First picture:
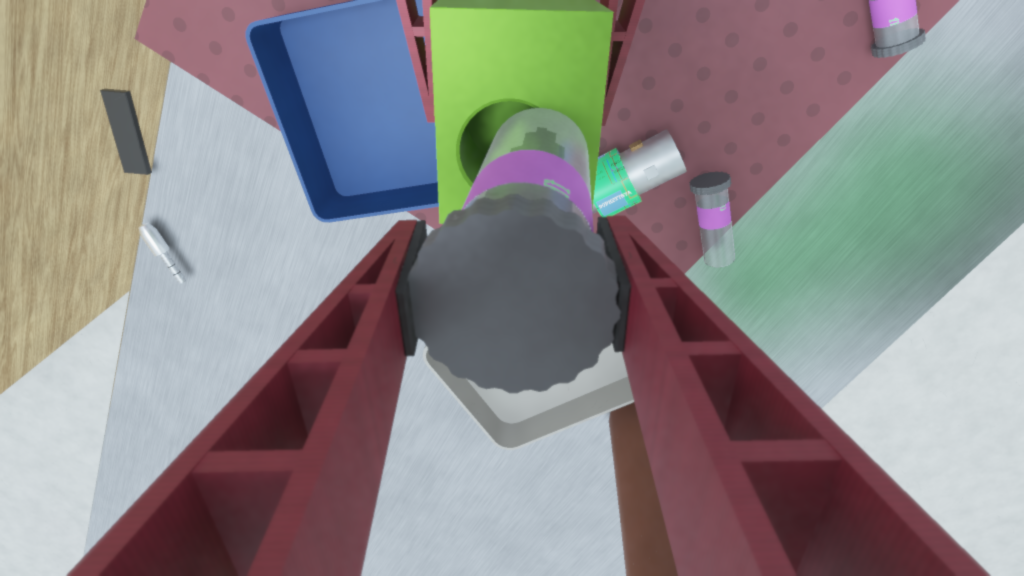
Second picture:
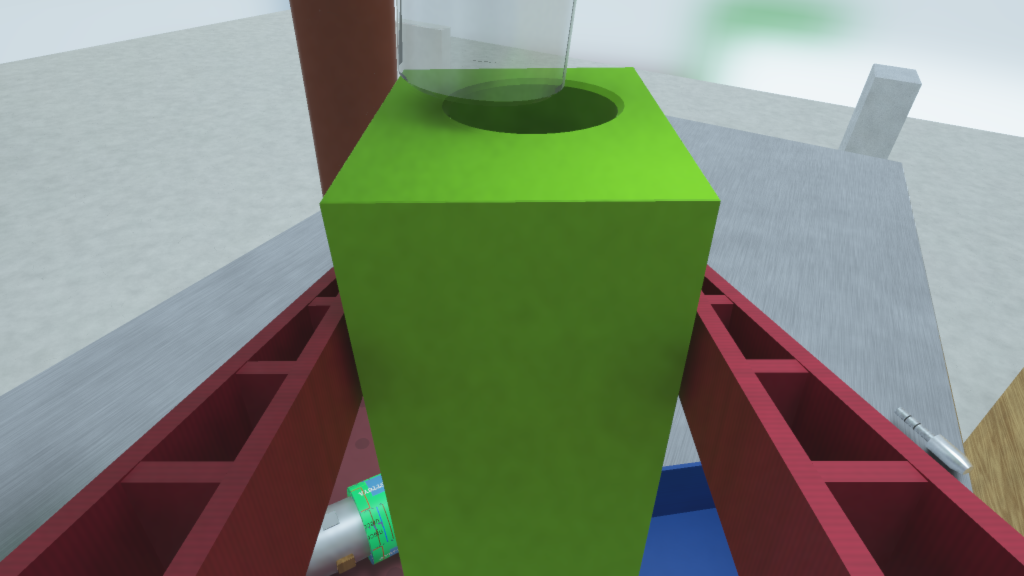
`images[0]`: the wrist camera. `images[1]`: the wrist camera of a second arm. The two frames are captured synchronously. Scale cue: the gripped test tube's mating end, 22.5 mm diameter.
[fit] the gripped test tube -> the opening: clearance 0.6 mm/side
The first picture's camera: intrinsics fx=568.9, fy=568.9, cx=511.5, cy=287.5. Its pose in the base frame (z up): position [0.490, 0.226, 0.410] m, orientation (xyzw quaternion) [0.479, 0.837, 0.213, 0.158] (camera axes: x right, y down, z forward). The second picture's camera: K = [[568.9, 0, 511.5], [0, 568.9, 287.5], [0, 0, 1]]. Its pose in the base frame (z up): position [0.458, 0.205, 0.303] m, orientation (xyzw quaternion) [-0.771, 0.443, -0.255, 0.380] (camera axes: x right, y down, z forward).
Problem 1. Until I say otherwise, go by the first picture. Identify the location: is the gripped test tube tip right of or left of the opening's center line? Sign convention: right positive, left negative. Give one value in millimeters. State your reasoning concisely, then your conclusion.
Tip at (539, 156), opening at (509, 153)
Gap along the axis ≈ 3.0 mm
Pushed straight in, it lands at (538, 152)
Its miss has a component of 29.4 px right
Scale that way ≈ 4.23 px/mm
Offset = 29.4 / 4.23 = 7.0 mm
=> 7.0

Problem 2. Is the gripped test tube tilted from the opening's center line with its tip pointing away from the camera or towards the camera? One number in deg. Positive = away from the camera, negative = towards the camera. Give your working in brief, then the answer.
Tip at (539, 156)
50 mm back along its center line: (521, 252)
If it were straight, that would be at (555, 258)
The difference has a component of 8.1 px towards the camera
At about 5.64 px/mm, that's 8.1 / 5.64 = 1.4 mm
Its rear end leans asin(1.4 / 50) = 2° that way, so its tip points away from the camera
=> 2

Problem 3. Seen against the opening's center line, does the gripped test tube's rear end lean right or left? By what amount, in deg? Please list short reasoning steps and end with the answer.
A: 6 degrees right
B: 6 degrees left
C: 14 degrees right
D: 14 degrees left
Tip at (539, 156)
50 mm back along its center line: (521, 252)
If it were straight, that would be at (555, 258)
The difference has a component of 32.8 px left
At about 6.39 px/mm, that's 32.8 / 6.39 = 5.1 mm
Its rear end leans asin(5.1 / 50) = 6° that way, so its tip points right
=> B
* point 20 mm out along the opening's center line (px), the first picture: (509, 183)
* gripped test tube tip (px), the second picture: (481, 81)
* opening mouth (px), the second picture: (532, 102)
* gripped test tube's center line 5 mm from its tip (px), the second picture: (484, 42)
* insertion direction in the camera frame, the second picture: [0.01, 0.82, 0.57]
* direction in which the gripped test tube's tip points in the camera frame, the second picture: [-0.09, 0.81, 0.59]
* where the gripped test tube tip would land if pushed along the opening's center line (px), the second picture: (482, 103)
